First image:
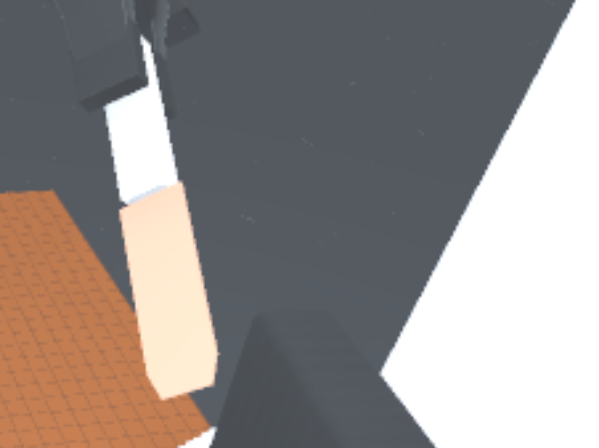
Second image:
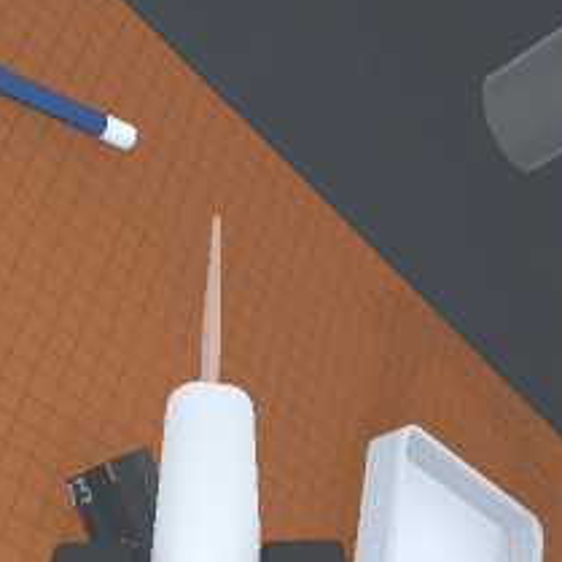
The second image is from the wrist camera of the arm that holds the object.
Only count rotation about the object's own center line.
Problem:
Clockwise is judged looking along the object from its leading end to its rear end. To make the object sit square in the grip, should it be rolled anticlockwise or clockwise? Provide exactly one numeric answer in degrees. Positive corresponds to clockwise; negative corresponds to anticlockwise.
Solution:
6
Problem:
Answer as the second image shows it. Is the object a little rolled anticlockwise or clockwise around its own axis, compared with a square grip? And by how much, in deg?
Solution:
6 degrees clockwise
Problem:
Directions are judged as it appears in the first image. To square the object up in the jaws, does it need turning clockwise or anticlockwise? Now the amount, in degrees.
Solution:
6 degrees clockwise
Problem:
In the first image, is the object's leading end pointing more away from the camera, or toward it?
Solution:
toward
